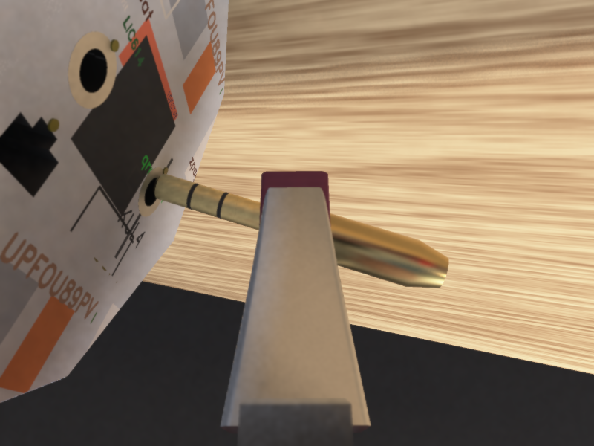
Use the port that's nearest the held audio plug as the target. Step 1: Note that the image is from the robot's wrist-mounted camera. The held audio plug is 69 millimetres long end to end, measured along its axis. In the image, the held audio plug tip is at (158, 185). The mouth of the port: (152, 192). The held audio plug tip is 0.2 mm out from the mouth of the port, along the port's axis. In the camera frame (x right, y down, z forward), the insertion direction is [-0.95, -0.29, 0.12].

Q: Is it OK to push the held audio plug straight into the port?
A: Not yet. Shift the held audio plug 2 mm toward the bottom of the picture and 1 mm toward the viewer. Then slide it straight in.
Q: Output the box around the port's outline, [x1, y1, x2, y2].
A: [144, 177, 160, 206]
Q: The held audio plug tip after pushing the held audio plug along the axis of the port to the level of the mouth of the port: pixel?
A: (157, 185)
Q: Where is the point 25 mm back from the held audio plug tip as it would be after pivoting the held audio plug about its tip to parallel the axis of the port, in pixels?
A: (255, 215)
